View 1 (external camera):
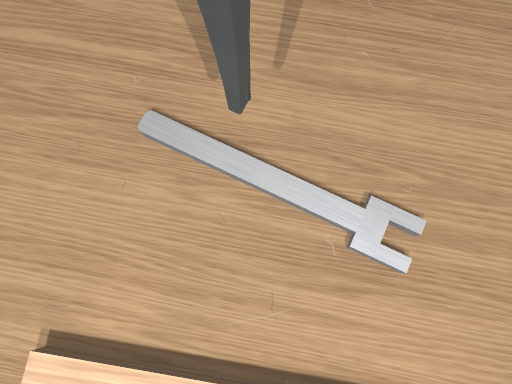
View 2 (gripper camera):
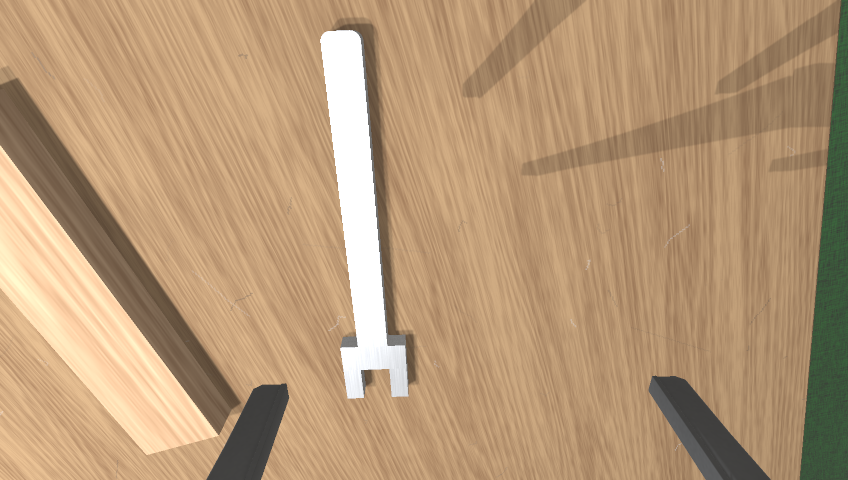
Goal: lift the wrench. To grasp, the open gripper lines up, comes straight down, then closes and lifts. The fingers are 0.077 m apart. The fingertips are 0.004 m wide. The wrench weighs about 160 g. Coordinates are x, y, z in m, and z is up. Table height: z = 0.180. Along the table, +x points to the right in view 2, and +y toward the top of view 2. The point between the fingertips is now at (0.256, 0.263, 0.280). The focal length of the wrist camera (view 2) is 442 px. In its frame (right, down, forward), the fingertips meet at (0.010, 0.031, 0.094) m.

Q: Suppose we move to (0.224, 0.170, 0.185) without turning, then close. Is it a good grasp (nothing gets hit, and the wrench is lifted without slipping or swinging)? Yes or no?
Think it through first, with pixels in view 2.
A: Open fingertips: (297, 392) and (452, 388)
Their height above the table: 0.005 m
Way in: clear.
The fingers overlap it by 0.003 m from their tips.
Width at the pads: 0.029 m
Once gripped, the pads press on it head-on.
Weight: about 160 g
Center of mass: (365, 260), 0.073 m horizontally from the middle of where it's gripped
The pads can hold that.
Answer: Yes

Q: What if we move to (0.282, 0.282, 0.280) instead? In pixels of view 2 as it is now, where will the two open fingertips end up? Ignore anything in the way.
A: (409, 314) and (802, 306)

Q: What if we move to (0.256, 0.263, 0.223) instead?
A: (333, 261) and (566, 257)

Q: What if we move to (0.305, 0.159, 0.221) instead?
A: (467, 469) and (643, 465)
